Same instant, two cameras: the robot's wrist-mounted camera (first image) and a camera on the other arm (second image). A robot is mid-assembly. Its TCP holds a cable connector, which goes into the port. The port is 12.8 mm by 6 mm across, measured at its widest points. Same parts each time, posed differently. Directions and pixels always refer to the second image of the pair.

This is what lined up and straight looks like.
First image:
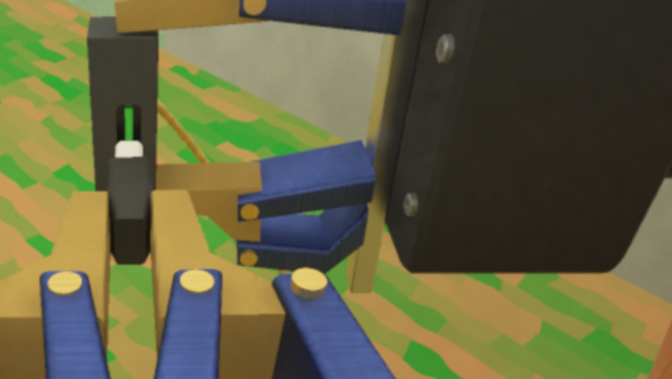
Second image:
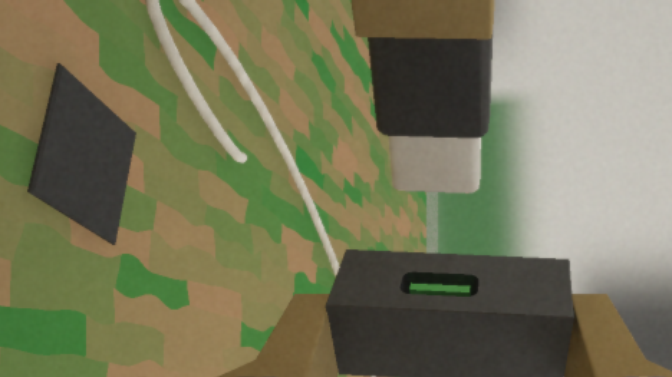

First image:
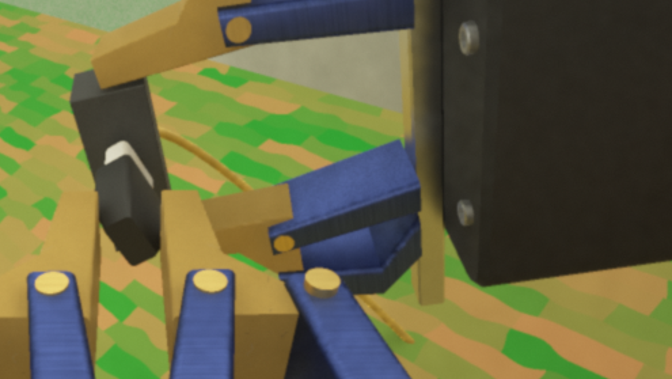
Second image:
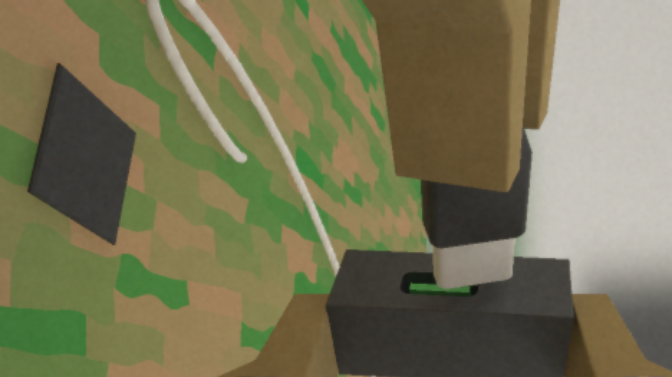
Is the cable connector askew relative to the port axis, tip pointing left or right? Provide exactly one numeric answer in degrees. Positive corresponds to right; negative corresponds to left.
0
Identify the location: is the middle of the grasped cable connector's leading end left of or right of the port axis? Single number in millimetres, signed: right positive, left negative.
5.4

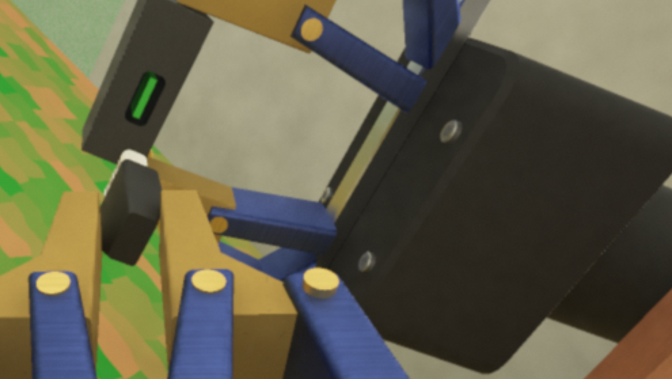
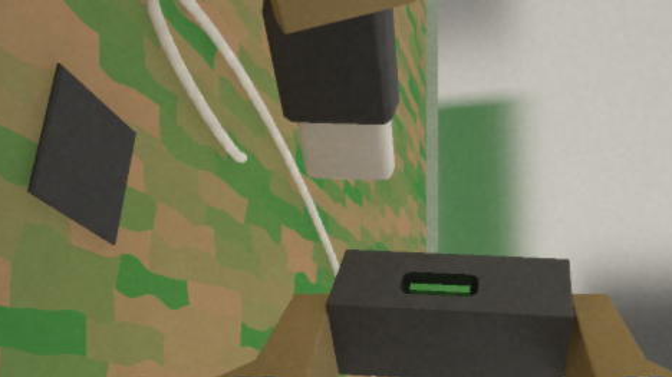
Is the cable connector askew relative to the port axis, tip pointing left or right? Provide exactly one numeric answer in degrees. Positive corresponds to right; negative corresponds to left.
0
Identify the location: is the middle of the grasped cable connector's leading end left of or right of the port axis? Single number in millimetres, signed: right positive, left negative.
-12.1

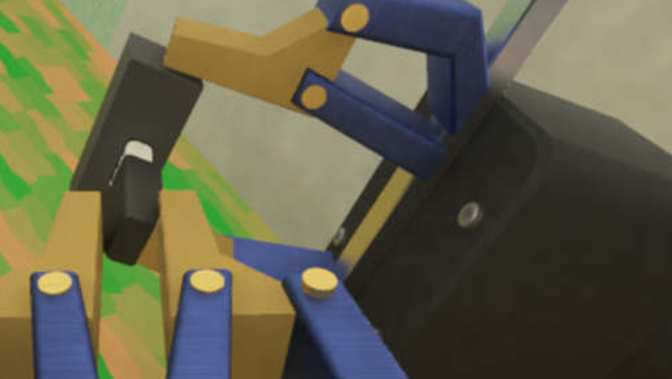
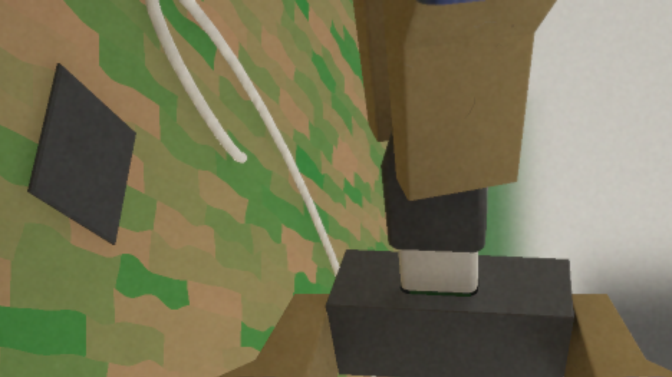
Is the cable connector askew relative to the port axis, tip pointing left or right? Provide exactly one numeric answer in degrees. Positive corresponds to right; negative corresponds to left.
0
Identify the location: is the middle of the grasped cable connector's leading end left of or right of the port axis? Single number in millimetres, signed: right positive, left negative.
0.0
